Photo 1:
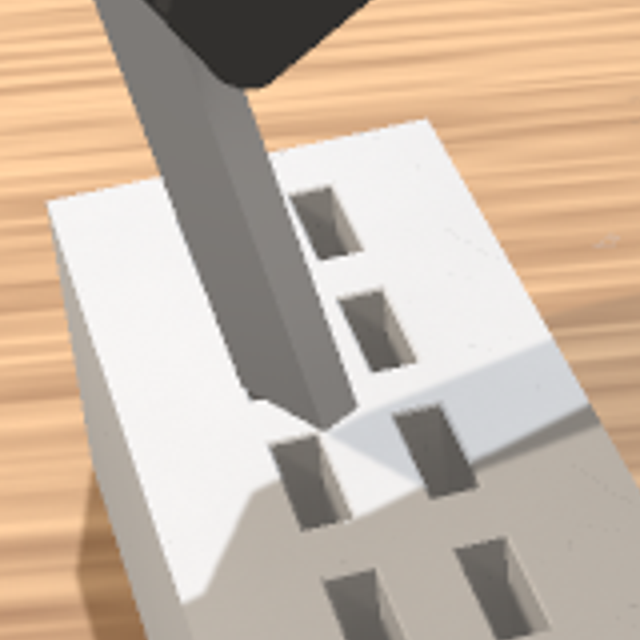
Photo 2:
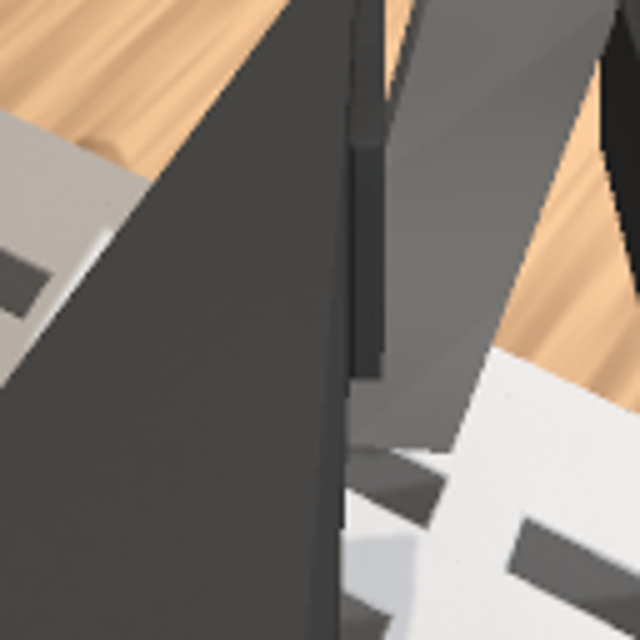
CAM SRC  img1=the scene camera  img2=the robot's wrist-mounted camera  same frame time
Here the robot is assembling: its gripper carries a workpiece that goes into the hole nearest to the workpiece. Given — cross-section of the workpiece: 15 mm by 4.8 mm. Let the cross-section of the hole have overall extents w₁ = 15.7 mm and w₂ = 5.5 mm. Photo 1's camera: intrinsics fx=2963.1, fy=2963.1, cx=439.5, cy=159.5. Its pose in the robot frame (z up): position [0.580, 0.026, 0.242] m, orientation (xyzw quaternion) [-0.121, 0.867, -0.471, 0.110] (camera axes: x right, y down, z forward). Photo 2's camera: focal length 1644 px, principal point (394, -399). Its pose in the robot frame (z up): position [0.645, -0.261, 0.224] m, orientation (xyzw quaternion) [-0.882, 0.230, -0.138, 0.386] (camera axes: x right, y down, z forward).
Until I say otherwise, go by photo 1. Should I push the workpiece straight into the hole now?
No. Tilt the workpiece's top 11° right, pivoting on its tip. Twist it 24° clockwise, as seen from its top. Then push it straight in.
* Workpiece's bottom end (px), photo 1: (299, 398)
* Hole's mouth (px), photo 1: (310, 479)
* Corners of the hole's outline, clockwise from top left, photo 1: (269, 444), (317, 432), (353, 516), (303, 528)
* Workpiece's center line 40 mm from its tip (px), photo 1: (184, 88)
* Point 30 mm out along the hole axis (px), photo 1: (281, 251)
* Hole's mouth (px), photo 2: (368, 467)
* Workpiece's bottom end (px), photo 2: (376, 424)
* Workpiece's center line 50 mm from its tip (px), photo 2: (484, 94)
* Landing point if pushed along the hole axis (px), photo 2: (370, 468)
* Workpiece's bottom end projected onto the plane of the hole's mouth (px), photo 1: (309, 478)
